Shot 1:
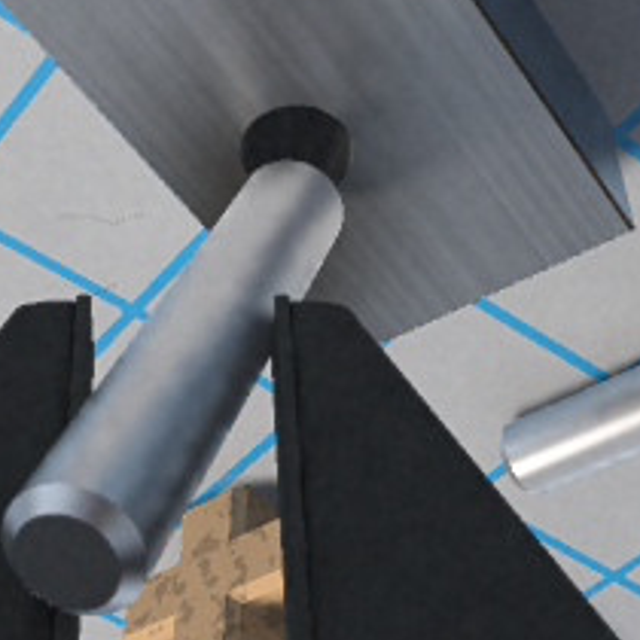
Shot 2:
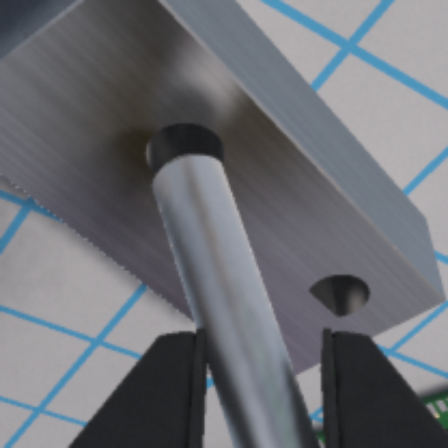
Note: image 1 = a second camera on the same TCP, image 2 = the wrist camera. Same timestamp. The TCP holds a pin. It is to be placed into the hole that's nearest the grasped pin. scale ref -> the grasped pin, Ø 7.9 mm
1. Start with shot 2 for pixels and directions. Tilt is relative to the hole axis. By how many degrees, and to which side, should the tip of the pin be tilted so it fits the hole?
14° to the right
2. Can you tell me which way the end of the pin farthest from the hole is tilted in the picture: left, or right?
Right
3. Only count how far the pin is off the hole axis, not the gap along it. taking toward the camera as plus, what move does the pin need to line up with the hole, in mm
-1.6 mm
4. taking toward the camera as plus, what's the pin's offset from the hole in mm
+1.6 mm
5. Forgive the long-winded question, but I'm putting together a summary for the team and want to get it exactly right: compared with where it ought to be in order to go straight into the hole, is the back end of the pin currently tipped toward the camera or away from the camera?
Away
